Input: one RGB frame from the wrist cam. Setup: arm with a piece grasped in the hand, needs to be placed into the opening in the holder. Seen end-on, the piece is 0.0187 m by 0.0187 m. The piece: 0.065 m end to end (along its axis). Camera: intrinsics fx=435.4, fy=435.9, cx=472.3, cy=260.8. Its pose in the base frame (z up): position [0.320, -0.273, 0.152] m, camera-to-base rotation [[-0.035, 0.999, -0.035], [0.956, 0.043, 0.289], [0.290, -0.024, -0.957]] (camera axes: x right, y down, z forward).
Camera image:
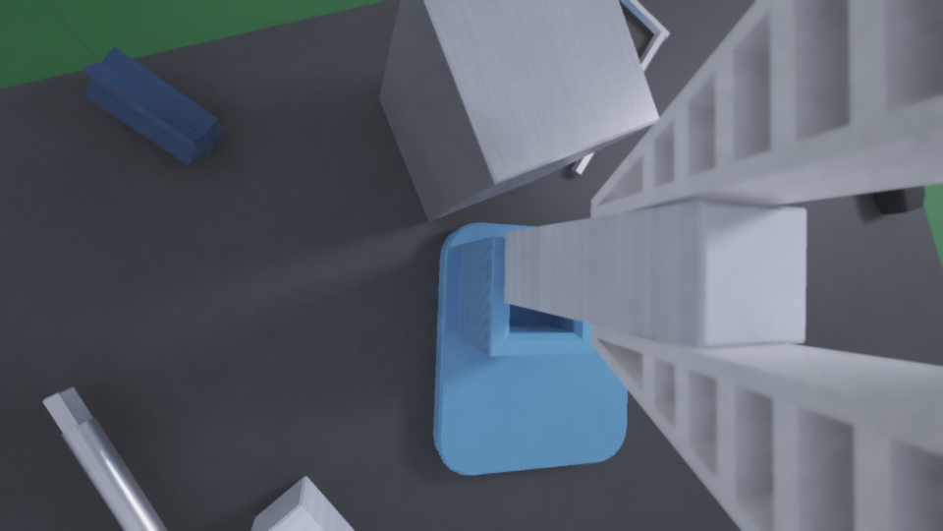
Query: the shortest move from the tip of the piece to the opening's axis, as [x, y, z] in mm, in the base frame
[8.1, 3.7, 0.0]
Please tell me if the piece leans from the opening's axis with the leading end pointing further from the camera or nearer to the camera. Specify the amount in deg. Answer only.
1.5° nearer
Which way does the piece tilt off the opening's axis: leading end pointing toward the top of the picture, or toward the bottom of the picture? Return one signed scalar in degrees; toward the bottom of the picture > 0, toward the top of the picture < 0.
-1.4
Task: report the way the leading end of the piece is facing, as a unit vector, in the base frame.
[-0.03, -0.03, -1.00]
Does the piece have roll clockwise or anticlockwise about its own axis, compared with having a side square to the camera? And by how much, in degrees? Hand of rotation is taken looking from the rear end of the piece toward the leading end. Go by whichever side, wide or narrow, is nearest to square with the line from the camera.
1.3° anticlockwise
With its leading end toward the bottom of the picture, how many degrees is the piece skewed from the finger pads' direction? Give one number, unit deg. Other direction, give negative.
-1.2
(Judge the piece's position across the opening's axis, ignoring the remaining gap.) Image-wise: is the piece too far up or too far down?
Too far up
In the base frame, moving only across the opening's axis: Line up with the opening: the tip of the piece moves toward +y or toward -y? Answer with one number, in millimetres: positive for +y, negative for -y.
+3.7
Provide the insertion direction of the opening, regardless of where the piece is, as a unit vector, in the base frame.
[0.00, 0.00, -1.00]
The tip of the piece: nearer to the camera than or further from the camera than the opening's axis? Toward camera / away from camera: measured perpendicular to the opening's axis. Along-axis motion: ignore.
Nearer
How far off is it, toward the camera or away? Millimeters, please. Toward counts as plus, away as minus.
+3.8 mm
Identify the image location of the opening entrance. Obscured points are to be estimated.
(546, 297)
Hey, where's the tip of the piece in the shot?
(535, 267)
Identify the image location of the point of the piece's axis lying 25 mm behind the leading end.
(587, 269)
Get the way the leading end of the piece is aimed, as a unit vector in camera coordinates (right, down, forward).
[-0.31, 0.00, 0.95]
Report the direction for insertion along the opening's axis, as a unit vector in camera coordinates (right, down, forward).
[-0.29, 0.02, 0.96]
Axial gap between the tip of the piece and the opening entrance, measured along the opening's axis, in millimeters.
0.6 mm
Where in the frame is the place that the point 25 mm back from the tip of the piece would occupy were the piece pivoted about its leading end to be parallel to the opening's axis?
(585, 266)
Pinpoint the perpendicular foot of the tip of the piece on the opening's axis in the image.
(547, 297)
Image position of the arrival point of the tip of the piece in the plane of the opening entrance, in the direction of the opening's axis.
(534, 267)
